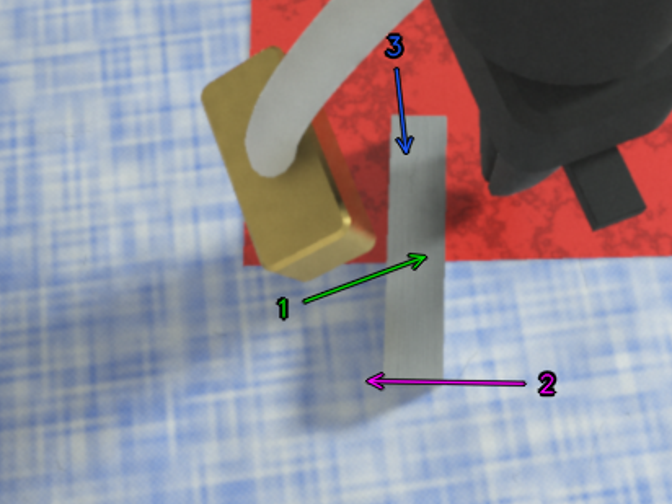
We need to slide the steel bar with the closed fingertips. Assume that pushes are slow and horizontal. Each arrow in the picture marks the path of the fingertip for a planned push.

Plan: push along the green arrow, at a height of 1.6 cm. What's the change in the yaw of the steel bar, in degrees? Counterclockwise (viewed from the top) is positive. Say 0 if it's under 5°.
23
